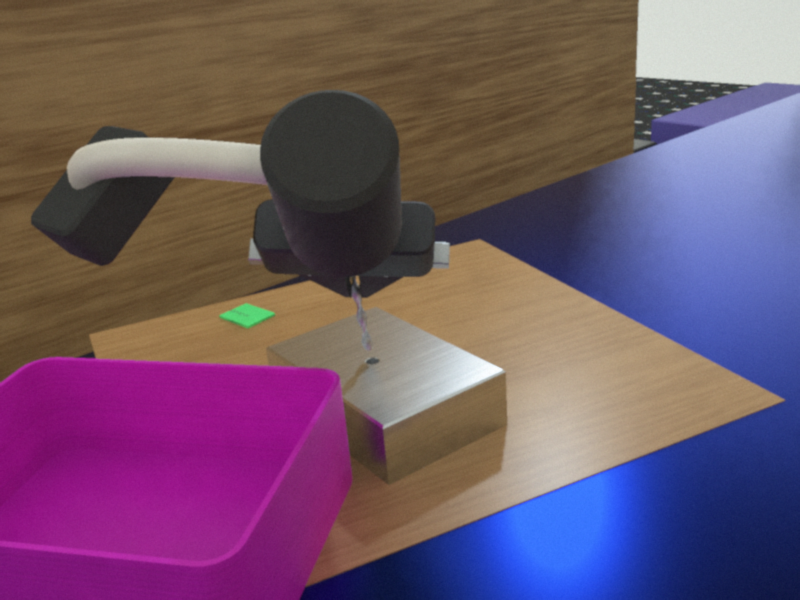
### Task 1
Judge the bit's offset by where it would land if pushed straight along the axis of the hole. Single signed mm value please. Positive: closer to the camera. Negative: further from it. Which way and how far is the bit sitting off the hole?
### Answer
-3
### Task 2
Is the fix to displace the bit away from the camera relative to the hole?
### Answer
No
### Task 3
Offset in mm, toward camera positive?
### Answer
-3 mm
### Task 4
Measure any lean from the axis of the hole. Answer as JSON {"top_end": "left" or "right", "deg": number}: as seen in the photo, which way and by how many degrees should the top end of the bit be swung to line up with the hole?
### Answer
{"top_end": "right", "deg": 6}
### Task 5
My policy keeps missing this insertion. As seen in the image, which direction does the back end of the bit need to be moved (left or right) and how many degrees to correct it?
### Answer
Right, 6 degrees
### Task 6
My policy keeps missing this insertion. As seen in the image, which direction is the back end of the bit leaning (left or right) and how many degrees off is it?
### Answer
Left, 6 degrees
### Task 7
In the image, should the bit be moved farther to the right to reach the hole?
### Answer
Yes
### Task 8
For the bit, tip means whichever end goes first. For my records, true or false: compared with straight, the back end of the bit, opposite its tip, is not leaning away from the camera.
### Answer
False
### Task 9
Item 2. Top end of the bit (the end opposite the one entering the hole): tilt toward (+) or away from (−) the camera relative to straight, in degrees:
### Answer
-5°
